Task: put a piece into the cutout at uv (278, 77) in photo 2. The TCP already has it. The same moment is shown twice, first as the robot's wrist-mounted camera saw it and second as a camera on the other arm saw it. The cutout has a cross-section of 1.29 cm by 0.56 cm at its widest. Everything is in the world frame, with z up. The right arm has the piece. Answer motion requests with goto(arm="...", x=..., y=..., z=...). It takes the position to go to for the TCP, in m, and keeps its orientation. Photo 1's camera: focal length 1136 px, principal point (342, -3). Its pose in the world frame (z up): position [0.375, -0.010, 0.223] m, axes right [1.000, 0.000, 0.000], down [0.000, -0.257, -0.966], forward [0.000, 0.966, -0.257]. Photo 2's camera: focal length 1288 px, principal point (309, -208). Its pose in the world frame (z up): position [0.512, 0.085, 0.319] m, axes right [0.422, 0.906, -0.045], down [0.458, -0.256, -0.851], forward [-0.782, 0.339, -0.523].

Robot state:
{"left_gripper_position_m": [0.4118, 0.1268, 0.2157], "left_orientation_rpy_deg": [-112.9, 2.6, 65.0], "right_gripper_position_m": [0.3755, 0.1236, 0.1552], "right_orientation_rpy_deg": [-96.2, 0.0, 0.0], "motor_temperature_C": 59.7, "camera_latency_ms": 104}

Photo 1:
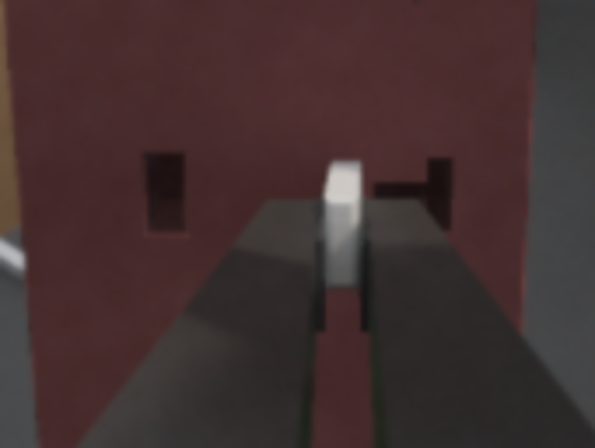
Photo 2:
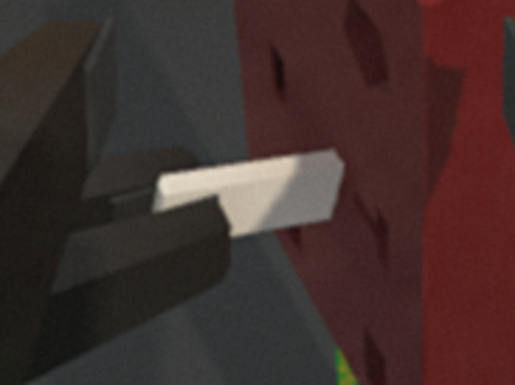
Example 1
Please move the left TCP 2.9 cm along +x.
goto(arm="left", x=0.4408, y=0.1268, z=0.2157)
